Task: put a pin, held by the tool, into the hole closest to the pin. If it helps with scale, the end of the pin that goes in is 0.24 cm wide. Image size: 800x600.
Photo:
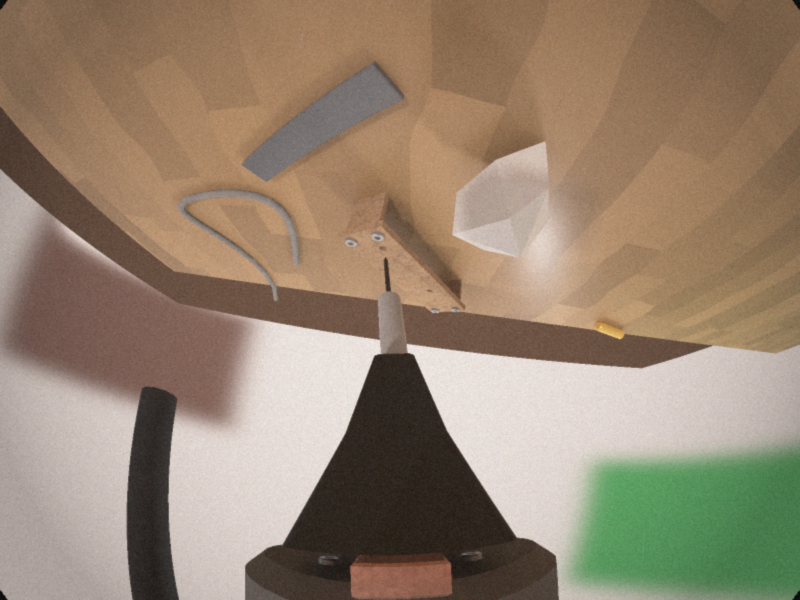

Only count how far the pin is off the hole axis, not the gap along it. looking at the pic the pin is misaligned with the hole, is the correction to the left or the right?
to the left
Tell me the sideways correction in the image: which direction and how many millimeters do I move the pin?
Left, 2 mm
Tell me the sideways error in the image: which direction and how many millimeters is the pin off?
Right, 2 mm
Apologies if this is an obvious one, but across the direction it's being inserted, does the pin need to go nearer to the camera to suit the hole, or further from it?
nearer
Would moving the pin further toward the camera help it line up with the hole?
Yes
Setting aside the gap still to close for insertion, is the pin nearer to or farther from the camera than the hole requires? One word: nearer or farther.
farther
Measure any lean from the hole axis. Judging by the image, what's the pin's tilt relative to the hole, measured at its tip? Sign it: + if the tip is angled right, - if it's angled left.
-8°
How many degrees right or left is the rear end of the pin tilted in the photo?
8° right.
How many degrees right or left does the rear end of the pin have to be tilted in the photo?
8° left.
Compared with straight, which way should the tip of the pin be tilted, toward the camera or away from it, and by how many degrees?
Toward the camera, 33°
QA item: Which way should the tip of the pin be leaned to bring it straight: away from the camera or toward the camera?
The tip should be leaned 33° toward the camera.
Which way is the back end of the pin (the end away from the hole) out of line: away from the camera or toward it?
Toward it
